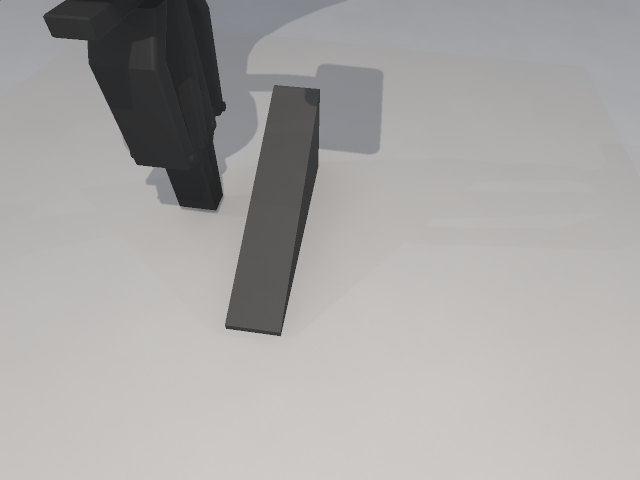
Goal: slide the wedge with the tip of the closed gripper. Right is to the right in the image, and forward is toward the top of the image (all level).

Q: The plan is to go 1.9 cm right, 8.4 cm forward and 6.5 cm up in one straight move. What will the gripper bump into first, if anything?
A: Nothing
